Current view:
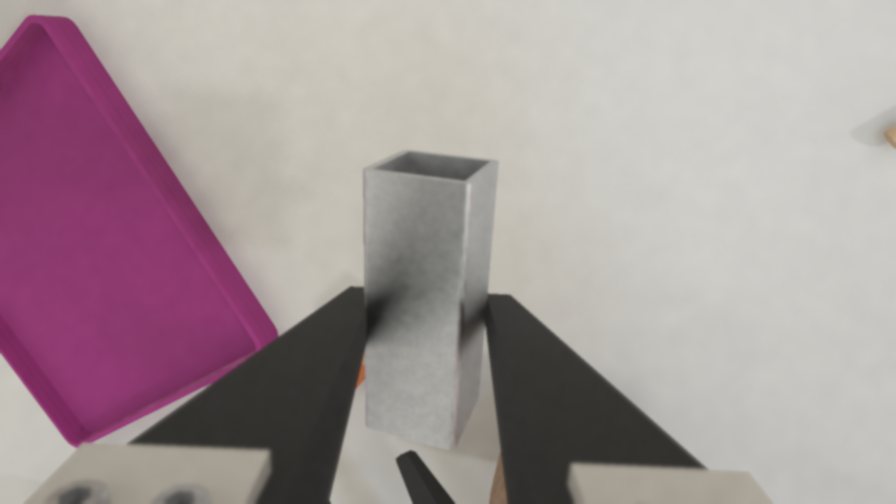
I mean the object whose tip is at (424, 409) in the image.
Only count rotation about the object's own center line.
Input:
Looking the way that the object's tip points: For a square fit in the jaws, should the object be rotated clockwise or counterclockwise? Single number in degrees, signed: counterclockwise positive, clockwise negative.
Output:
19
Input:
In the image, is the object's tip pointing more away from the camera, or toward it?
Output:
Away
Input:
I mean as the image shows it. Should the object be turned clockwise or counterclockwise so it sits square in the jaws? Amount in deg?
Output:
Counterclockwise, 19°
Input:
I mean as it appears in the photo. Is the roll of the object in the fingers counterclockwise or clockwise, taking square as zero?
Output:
Clockwise
